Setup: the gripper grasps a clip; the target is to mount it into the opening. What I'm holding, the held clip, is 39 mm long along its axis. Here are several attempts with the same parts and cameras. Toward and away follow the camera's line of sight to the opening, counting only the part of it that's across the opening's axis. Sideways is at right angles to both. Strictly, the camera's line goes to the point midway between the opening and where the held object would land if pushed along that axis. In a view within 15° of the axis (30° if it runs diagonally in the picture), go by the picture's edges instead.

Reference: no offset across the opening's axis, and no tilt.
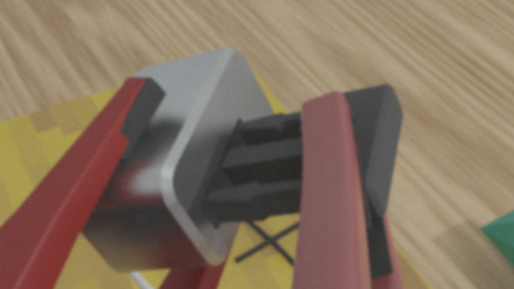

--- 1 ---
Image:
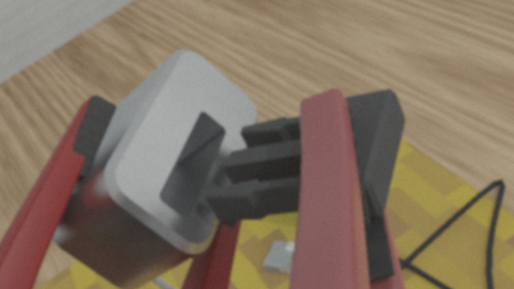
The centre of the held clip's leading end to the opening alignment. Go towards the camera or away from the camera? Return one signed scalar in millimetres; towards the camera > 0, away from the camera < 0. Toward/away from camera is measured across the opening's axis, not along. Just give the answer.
4

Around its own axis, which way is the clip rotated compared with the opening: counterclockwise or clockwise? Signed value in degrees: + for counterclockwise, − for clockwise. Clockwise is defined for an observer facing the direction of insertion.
-4.9

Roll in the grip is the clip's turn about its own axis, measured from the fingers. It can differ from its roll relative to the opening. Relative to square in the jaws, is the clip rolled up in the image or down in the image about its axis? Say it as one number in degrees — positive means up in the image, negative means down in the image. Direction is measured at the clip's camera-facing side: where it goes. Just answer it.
4.9

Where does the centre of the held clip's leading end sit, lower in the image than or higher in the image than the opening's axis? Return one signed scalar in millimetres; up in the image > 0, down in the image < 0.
-7

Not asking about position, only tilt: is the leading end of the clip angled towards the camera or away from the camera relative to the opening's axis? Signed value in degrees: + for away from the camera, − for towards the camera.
-8.9

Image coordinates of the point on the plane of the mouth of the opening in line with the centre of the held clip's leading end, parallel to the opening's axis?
[220, 179]

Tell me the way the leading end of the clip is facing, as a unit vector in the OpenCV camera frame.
[-0.88, 0.16, 0.45]

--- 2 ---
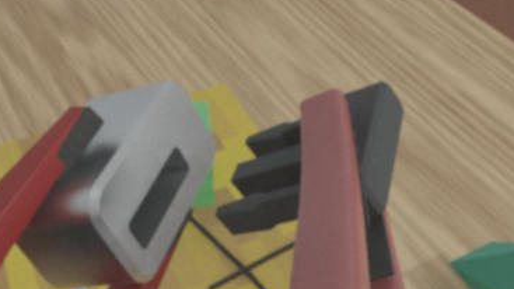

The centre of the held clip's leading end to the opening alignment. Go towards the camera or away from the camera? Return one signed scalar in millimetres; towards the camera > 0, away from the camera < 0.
1

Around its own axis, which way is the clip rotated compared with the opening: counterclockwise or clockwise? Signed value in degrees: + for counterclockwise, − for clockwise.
3.2

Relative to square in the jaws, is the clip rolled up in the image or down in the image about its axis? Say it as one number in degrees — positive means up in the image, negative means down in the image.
0.0

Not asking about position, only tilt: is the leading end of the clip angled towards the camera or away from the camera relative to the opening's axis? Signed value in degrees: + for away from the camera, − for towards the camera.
5.9

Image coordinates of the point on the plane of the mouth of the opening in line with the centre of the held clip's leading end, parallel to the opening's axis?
[162, 195]

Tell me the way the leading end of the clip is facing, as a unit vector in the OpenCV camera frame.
[-0.80, 0.27, 0.53]

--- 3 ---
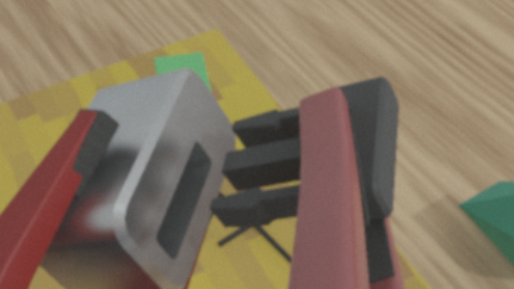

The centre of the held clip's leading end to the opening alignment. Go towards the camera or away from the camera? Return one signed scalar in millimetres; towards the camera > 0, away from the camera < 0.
3

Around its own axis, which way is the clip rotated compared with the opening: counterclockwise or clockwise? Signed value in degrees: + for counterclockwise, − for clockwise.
2.7

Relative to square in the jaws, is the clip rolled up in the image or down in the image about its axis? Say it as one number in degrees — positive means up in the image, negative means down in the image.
-6.6

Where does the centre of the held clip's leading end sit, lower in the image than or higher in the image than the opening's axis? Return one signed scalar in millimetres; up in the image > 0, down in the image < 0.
4

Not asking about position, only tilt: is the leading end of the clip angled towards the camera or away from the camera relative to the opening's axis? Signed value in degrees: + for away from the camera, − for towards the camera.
-1.7

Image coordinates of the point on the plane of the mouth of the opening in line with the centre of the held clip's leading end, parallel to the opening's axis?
[190, 178]

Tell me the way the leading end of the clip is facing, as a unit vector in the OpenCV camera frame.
[-0.89, 0.19, 0.42]

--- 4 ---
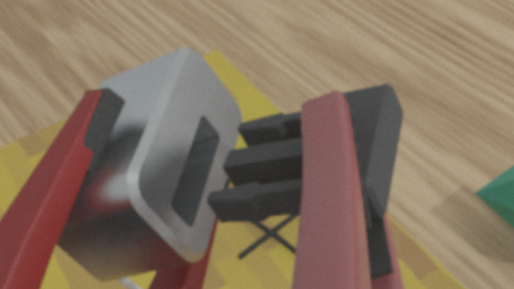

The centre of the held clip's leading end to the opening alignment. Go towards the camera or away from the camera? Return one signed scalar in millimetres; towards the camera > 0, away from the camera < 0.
1

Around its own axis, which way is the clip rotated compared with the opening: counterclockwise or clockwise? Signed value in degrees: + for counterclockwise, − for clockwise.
-3.9

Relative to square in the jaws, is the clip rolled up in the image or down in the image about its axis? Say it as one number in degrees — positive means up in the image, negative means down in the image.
0.1

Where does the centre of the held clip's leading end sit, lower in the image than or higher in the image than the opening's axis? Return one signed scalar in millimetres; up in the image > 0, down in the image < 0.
-3

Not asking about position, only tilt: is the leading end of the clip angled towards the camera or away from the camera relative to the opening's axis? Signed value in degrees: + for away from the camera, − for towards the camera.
-0.2

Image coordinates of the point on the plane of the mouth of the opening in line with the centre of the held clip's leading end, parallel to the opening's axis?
[202, 178]

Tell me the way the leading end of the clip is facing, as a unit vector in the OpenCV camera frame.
[-0.88, 0.16, 0.45]
